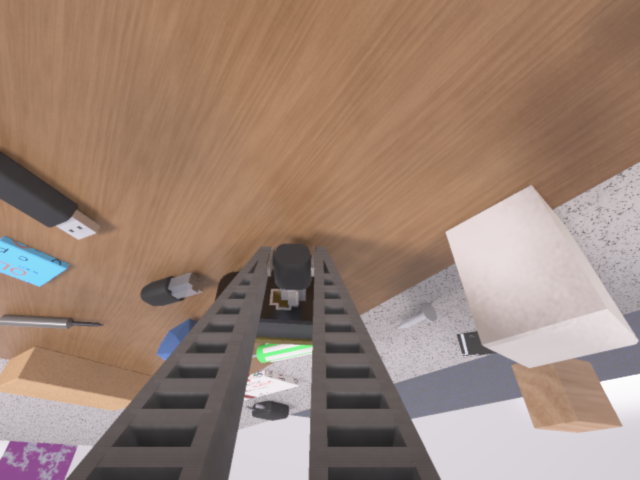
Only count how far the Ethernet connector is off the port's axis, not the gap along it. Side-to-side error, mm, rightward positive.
4.5 mm
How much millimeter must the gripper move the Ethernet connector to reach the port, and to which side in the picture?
4.5 mm to the left
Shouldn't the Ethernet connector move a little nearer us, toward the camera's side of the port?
No
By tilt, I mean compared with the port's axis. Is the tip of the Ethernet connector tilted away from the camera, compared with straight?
Yes
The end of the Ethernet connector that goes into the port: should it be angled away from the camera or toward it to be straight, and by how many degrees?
Toward the camera, 2°
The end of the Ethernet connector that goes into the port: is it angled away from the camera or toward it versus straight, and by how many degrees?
Away from the camera, 2°
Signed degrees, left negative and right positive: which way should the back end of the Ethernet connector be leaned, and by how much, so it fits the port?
+5°
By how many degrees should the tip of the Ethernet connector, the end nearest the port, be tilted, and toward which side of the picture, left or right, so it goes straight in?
5° to the left
